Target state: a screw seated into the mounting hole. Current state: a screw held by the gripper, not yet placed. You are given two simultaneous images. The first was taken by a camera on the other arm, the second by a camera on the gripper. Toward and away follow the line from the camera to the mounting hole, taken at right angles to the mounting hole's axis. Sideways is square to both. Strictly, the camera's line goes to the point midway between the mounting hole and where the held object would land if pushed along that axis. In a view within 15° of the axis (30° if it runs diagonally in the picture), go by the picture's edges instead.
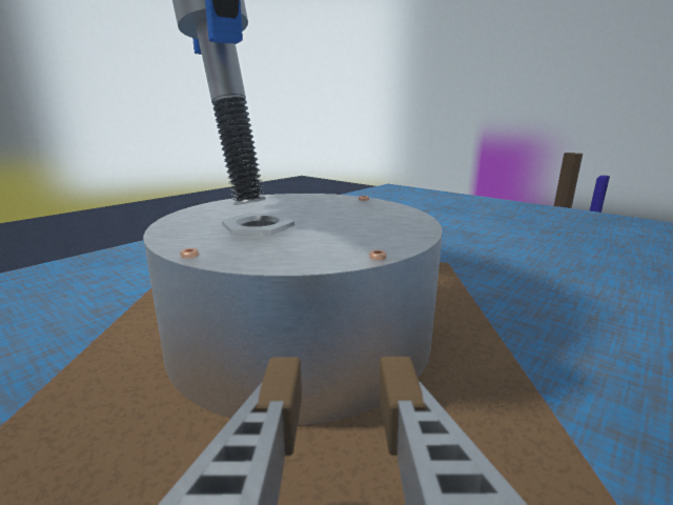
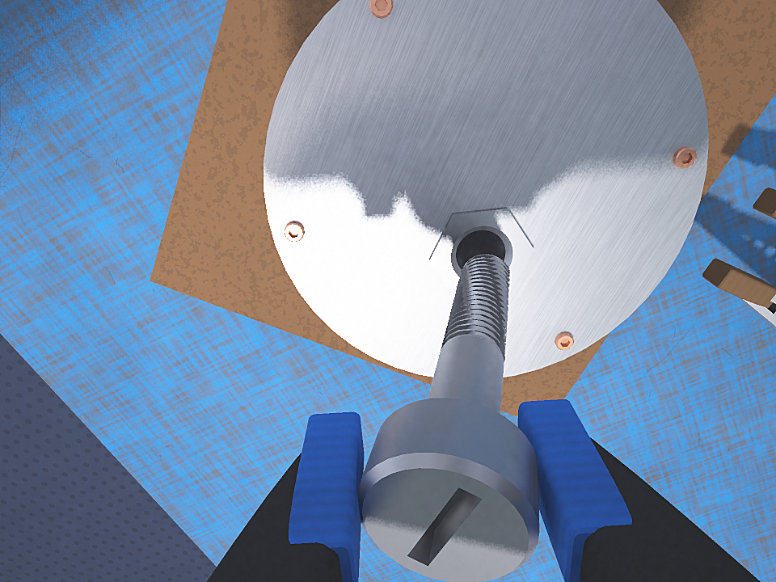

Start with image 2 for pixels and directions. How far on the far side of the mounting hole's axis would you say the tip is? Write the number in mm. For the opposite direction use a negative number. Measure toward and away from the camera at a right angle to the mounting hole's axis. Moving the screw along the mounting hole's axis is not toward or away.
+2.9

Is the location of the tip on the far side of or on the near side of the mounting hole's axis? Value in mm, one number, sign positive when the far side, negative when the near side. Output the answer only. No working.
+2.9

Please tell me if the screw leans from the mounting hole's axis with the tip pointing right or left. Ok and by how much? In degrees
right, 15 degrees
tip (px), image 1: (249, 202)
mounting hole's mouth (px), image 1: (258, 220)
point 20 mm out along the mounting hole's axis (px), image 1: (255, 179)
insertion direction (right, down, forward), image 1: [0.00, 0.94, 0.34]
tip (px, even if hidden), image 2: (485, 275)
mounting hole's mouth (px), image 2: (481, 256)
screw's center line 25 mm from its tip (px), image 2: (479, 315)
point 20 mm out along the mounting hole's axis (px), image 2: (493, 279)
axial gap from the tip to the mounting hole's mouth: 9.1 mm
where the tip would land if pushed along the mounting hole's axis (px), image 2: (480, 265)
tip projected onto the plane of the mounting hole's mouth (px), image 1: (251, 221)
